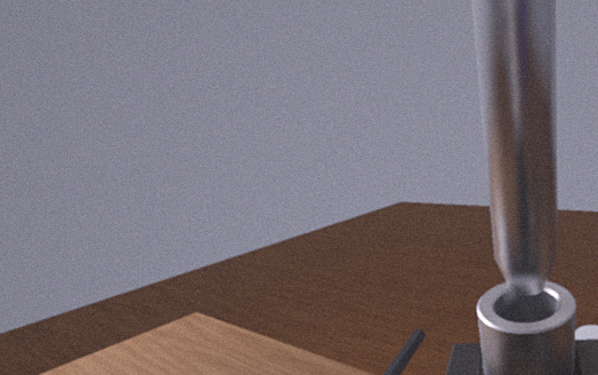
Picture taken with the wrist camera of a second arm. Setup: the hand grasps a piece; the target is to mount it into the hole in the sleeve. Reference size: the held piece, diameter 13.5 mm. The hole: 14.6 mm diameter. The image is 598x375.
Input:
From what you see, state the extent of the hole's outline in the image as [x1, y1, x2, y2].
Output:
[493, 286, 558, 321]
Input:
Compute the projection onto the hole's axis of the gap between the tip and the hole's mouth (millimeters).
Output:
3 mm
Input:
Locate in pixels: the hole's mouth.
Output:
(525,302)
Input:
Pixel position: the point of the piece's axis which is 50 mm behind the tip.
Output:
(514,23)
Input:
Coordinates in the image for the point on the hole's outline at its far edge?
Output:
(525,286)
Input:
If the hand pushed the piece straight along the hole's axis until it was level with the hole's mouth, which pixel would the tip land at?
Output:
(527,298)
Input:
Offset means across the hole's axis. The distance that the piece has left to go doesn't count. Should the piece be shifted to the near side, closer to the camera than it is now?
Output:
Yes
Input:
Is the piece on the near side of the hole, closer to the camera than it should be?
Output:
No
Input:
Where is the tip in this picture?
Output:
(527,286)
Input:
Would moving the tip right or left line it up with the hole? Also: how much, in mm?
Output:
left, 1 mm
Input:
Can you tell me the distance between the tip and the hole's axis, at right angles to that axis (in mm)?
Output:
2 mm
